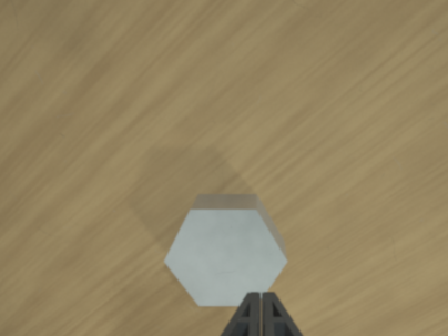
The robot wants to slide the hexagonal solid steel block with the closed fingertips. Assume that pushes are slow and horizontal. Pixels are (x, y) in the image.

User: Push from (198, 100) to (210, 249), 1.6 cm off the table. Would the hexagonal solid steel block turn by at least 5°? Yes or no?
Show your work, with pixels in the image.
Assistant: In the image, it goes mostly down.
The center of mass is at (227, 250).
The push's line passes left of the center of mass.
Pushing down, left of the center of mass, turns it counterclockwise.
Answer: Yes
